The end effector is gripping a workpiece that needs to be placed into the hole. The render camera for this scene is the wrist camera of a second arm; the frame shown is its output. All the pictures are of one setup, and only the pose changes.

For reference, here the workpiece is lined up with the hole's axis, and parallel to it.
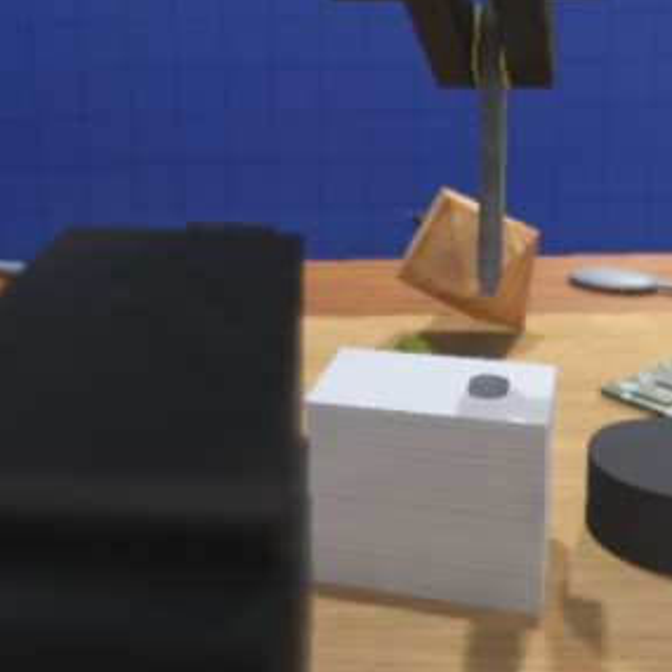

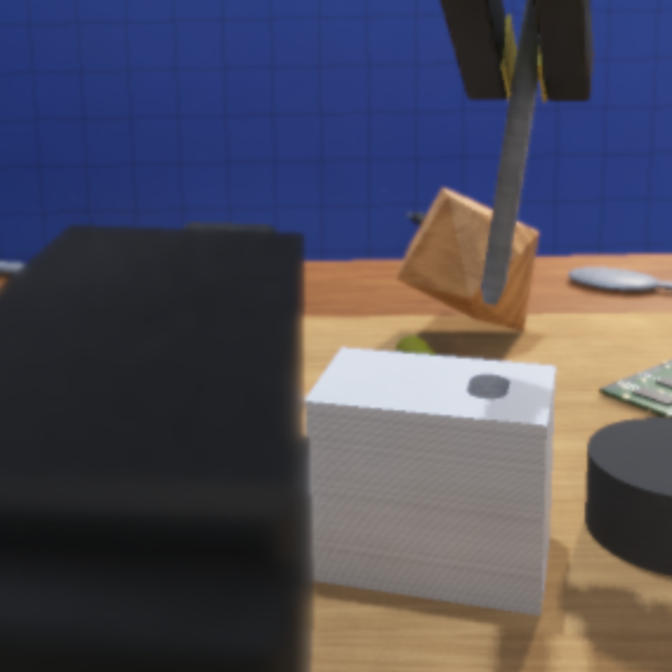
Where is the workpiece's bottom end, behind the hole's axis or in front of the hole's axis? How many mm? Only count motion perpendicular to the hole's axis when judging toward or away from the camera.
Behind, 4.5 mm
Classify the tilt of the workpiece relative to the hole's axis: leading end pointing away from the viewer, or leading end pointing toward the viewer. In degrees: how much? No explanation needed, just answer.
Away, 1 degree
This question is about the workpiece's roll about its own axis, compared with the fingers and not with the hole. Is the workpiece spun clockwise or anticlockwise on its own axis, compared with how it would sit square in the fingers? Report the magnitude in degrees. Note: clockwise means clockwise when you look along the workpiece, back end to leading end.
0 degrees

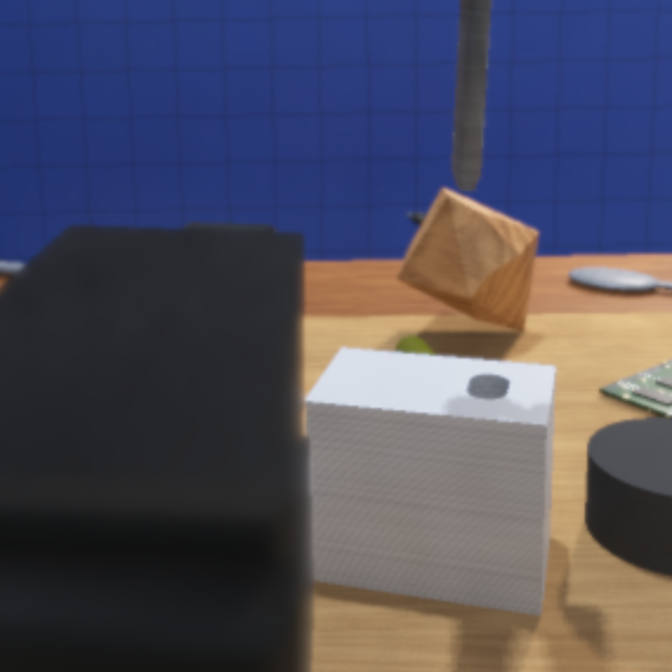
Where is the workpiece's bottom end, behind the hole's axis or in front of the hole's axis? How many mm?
Behind, 1.0 mm
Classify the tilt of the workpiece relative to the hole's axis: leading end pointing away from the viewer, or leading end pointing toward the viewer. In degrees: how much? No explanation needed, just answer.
Away, 1 degree

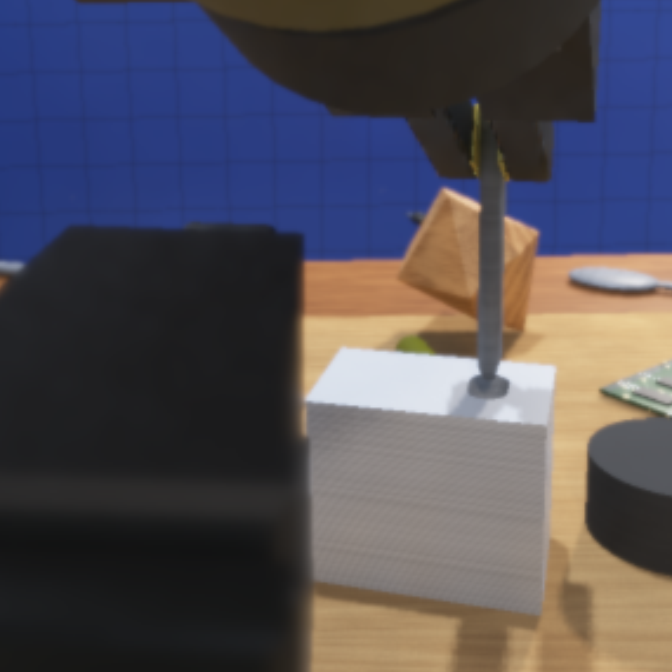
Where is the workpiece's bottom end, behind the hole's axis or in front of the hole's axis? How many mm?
Behind, 2.7 mm
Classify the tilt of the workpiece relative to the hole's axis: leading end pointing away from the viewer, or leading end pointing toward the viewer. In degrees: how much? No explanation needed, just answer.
0 degrees
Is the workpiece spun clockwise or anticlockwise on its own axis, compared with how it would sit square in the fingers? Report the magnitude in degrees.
0 degrees

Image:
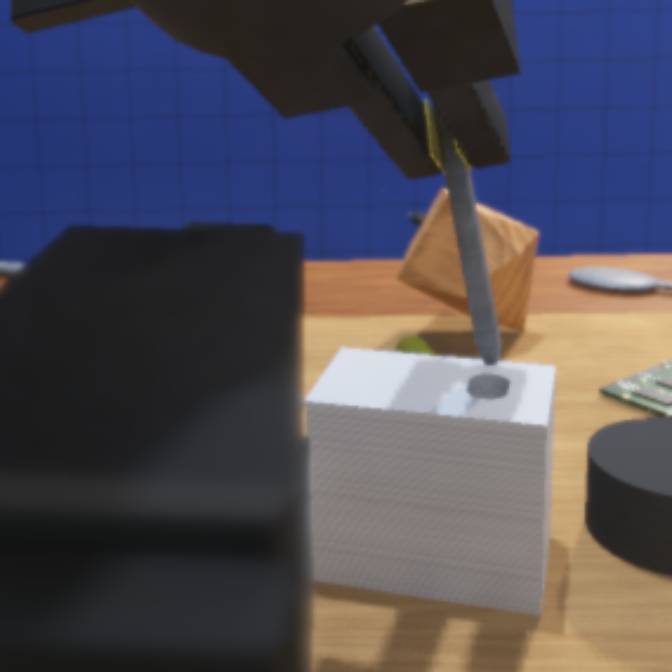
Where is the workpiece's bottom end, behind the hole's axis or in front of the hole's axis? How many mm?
Behind, 10.1 mm
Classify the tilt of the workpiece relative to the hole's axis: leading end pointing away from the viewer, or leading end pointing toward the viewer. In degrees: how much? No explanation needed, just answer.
Toward, 5 degrees
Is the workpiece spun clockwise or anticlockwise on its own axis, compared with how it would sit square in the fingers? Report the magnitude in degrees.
0 degrees

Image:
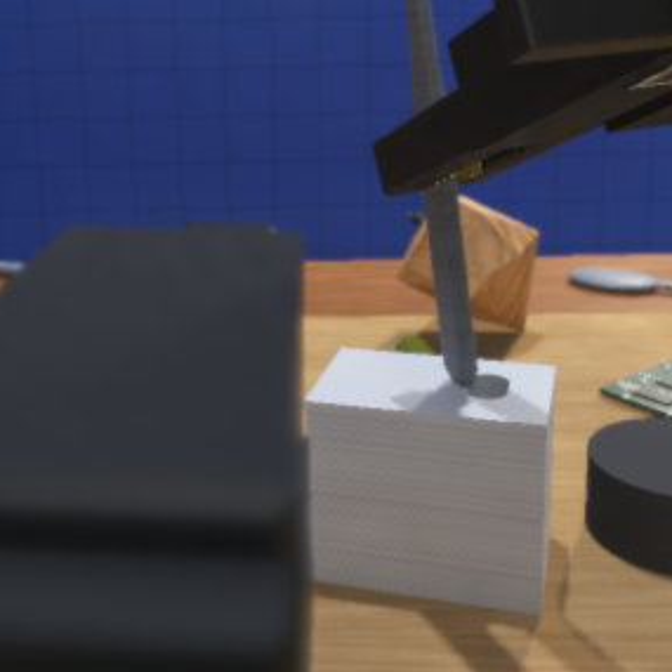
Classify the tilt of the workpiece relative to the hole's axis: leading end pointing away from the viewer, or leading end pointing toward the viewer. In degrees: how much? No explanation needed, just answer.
Toward, 1 degree
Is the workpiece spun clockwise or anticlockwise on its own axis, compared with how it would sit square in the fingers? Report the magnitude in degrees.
Clockwise, 3 degrees

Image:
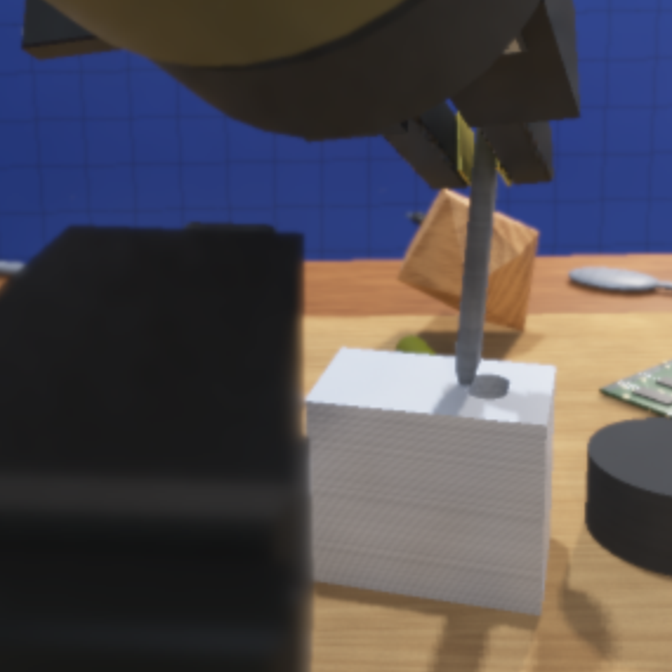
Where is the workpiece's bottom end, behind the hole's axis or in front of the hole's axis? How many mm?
Behind, 0.7 mm
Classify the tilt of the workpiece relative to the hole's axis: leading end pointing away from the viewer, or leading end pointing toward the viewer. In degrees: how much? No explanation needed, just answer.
0 degrees
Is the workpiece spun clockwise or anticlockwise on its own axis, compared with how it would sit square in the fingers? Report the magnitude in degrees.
0 degrees

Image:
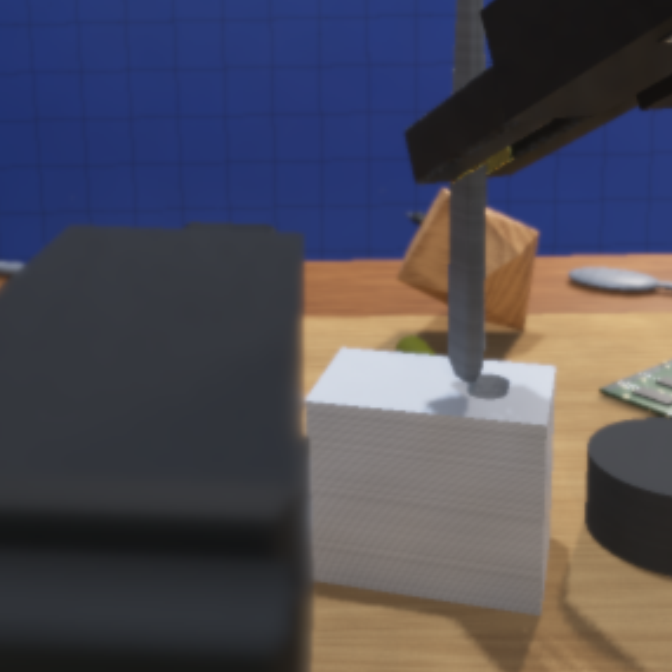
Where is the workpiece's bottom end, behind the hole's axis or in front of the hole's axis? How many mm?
In front, 1.9 mm
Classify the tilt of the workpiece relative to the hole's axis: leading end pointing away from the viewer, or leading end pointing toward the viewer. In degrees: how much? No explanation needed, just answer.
0 degrees
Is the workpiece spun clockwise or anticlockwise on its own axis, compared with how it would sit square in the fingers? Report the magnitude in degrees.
0 degrees
